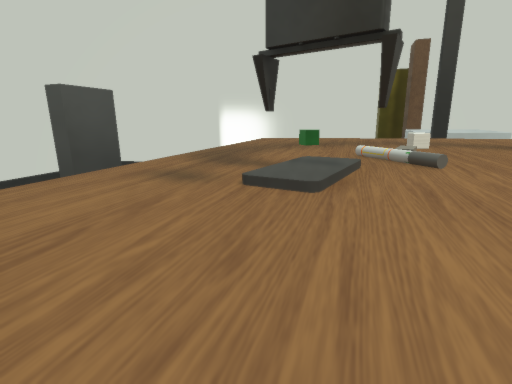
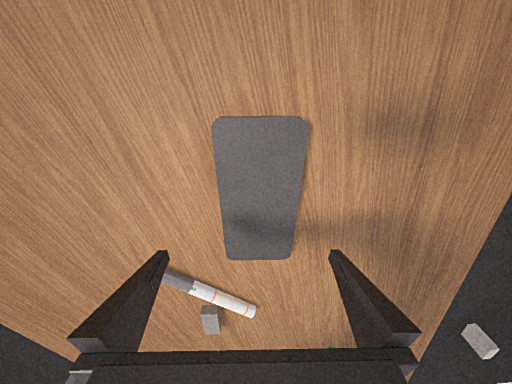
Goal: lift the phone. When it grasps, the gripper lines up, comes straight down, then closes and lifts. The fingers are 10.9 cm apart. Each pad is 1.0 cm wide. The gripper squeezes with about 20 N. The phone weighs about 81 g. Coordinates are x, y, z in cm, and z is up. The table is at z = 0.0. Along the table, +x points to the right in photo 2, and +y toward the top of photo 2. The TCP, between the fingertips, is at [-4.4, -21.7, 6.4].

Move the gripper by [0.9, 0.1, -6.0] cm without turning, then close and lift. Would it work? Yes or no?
Yes

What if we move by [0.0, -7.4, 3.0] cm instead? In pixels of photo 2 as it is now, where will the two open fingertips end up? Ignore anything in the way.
[177, 356] and [323, 353]

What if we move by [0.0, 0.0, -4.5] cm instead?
[188, 213] and [310, 214]

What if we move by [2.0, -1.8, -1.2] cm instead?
[206, 257] and [343, 257]

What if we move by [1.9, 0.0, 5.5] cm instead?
[162, 360] and [419, 355]

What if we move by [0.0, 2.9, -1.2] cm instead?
[165, 208] and [331, 209]

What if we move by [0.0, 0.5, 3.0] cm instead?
[144, 293] and [351, 291]

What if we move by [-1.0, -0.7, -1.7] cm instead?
[166, 243] and [307, 242]
